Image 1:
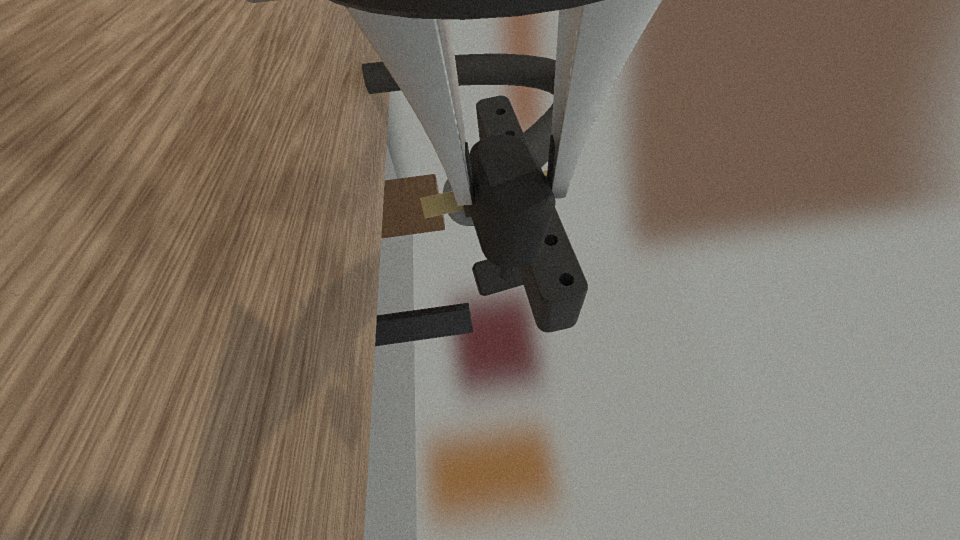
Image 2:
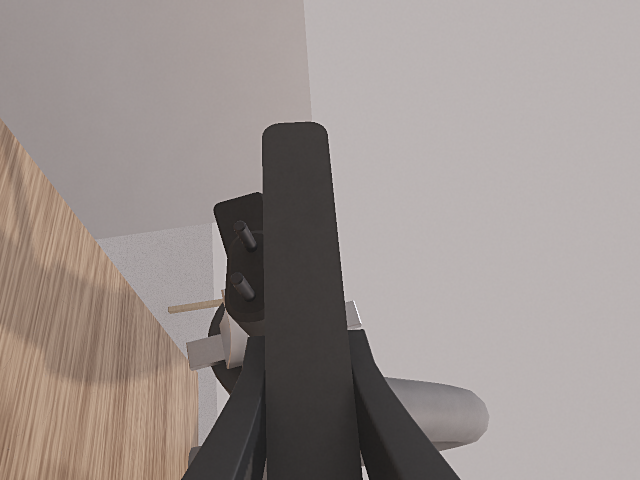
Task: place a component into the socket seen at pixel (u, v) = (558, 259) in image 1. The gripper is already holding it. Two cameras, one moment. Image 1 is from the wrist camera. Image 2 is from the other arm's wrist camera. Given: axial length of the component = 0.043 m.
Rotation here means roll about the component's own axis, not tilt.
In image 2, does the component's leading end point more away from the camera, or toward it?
toward
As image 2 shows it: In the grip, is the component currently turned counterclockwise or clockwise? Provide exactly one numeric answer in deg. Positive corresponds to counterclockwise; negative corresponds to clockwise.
-13.6
